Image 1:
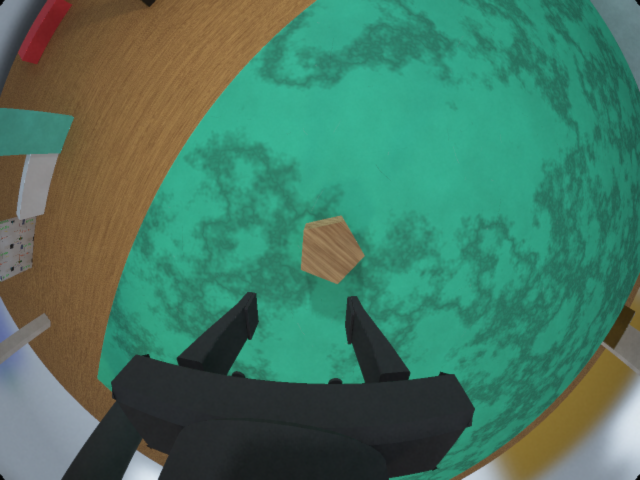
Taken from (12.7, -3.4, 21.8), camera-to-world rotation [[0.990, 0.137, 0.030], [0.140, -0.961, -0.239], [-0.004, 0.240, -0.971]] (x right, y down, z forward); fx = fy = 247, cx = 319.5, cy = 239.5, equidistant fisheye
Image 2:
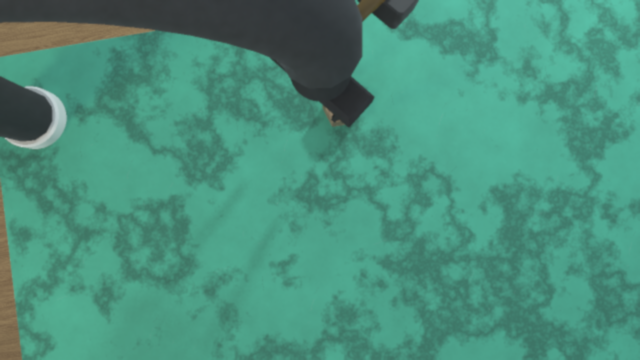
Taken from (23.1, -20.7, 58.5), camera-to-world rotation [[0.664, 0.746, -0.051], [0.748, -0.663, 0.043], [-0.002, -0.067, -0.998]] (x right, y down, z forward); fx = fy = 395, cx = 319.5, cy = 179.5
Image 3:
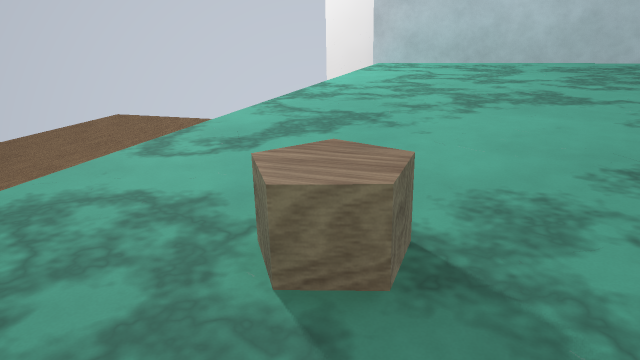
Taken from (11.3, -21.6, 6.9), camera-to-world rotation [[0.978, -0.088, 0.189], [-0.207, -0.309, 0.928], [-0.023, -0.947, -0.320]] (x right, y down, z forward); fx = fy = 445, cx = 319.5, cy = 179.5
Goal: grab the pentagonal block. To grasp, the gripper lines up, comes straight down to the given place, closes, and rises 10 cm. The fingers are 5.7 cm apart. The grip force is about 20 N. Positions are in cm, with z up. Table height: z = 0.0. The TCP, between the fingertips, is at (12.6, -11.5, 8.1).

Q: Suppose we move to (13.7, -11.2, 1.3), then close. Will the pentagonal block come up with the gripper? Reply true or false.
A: false
